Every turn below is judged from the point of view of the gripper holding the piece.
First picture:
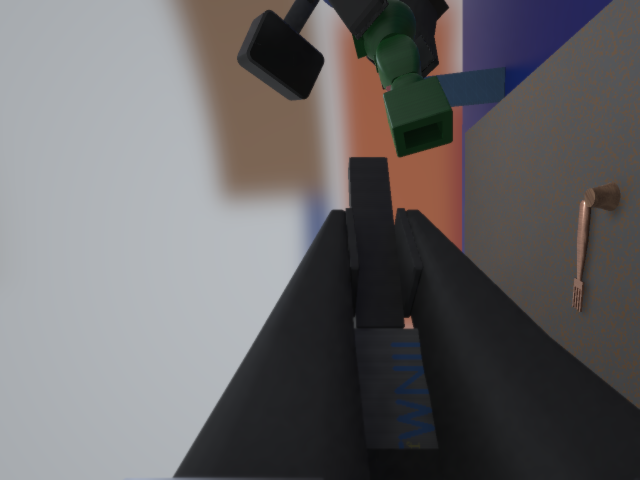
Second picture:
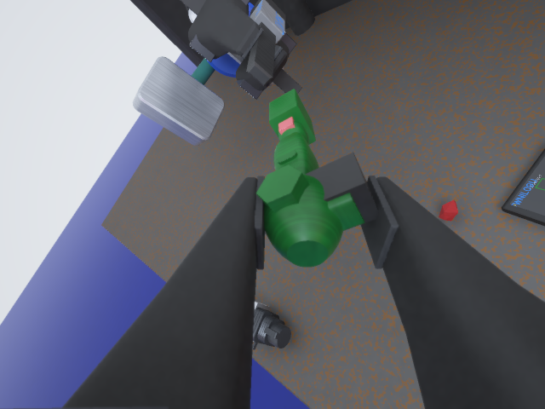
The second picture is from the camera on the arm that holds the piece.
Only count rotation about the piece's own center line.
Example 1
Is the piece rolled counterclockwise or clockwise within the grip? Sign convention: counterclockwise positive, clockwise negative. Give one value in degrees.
30
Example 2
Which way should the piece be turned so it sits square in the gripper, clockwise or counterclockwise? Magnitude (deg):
Clockwise, 30°
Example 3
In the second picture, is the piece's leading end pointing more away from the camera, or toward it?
Away
